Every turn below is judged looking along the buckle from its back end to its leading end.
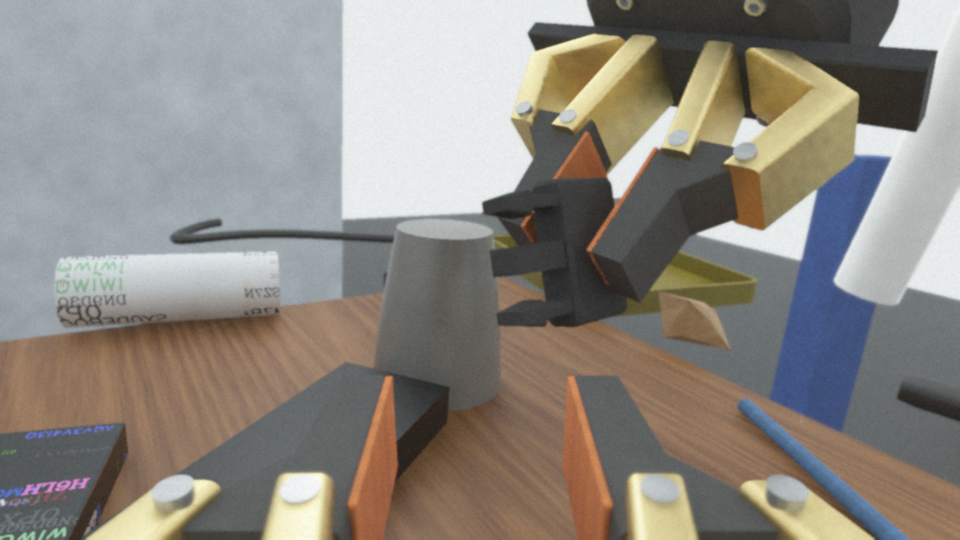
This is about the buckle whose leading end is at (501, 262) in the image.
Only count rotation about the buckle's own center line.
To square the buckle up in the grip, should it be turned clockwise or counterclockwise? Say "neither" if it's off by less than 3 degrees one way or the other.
counterclockwise

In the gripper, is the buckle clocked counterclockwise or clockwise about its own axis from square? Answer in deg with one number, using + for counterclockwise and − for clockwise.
-24
